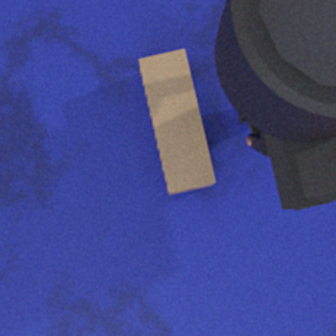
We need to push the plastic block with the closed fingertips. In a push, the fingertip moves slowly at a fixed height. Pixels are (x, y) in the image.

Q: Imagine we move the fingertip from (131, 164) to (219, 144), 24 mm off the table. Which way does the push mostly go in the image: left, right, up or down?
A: right

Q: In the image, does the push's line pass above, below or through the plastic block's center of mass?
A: Below it

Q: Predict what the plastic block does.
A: It slides, and turns counterclockwise by about 55° (seen from above).
